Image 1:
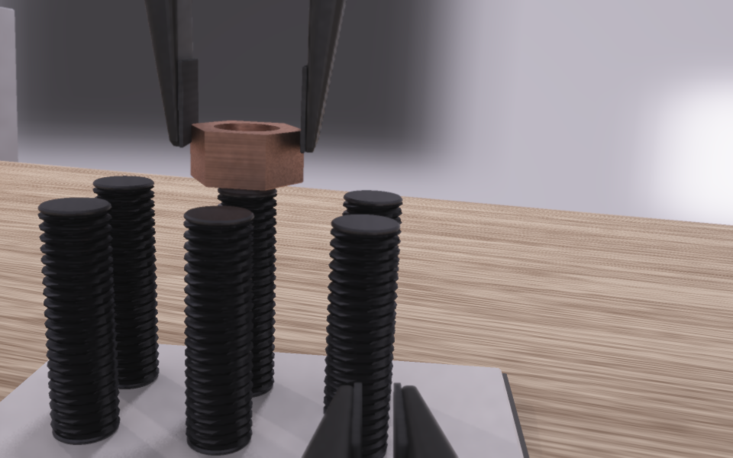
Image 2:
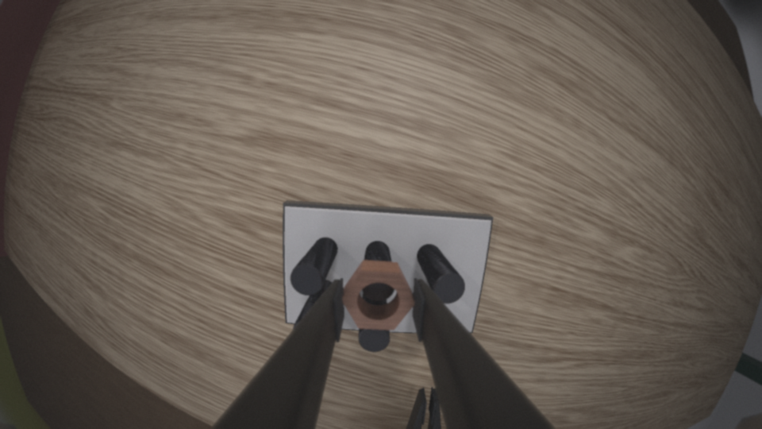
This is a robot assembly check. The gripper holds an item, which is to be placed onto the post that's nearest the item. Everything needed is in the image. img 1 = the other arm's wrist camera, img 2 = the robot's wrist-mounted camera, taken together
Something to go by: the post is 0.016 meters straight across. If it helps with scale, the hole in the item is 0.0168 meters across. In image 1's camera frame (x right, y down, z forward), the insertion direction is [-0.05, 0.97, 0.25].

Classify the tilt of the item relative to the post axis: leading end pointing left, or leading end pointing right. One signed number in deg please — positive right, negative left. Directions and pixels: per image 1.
0
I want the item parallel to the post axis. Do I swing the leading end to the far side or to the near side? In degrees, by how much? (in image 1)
0°
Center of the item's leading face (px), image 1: (246, 179)
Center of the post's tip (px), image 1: (247, 188)
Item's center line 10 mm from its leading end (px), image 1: (247, 141)
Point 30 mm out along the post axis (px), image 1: (248, 70)
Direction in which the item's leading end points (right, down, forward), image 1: [-0.05, 0.97, 0.25]
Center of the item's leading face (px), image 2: (378, 288)
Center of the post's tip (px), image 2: (378, 286)
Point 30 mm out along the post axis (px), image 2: (379, 318)
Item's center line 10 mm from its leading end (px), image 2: (378, 298)
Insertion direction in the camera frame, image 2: [0.00, -0.16, 0.99]
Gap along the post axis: 2.3 mm
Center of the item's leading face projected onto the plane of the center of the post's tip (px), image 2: (378, 286)
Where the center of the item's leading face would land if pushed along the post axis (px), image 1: (246, 188)
